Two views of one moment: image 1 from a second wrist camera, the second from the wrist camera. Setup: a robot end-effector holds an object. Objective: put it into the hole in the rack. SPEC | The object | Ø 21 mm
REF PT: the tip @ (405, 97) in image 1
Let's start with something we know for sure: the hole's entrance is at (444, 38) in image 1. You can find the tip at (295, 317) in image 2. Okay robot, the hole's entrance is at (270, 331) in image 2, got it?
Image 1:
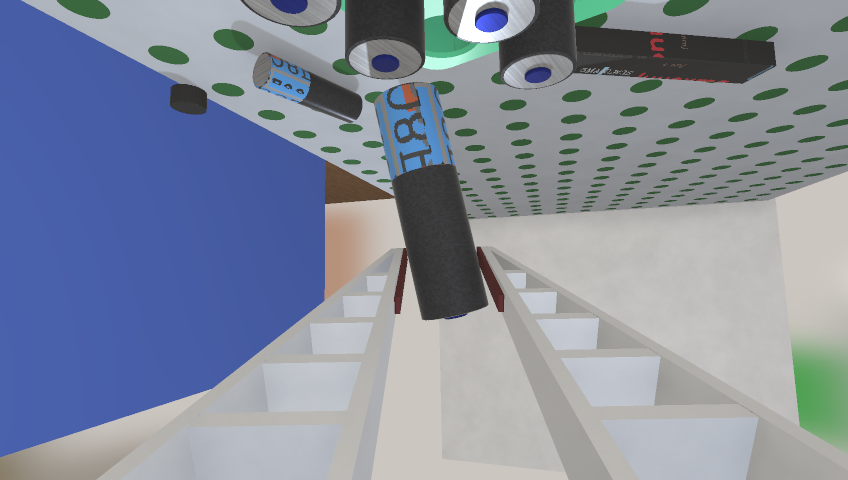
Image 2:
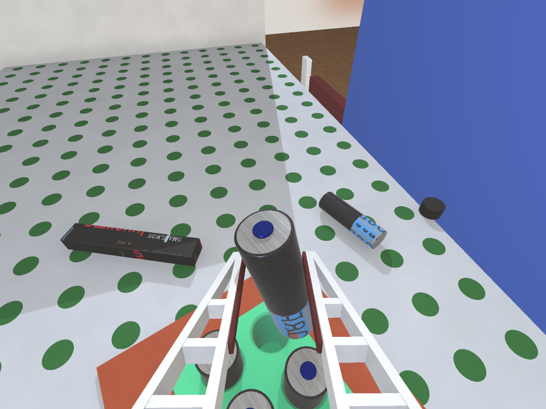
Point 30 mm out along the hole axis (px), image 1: (446, 126)
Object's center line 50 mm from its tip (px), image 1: (440, 249)
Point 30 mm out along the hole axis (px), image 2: (269, 308)
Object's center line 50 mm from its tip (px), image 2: (275, 263)
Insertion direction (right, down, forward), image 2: [0.01, 0.71, 0.70]
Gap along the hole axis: 20.5 mm
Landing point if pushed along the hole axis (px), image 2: (293, 333)
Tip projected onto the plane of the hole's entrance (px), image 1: (404, 37)
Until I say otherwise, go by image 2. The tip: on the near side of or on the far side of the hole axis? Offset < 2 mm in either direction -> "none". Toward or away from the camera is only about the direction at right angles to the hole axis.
none
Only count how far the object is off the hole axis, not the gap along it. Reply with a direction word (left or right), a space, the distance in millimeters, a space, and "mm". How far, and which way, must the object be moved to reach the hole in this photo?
left 12.9 mm
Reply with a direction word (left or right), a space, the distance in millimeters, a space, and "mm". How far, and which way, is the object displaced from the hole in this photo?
right 12.9 mm
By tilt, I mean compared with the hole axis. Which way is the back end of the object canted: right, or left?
It's canted left.
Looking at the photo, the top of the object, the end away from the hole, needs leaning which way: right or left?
right
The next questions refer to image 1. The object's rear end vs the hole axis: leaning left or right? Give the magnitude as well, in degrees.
Right, 12°
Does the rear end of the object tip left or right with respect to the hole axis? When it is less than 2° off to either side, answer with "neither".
Right
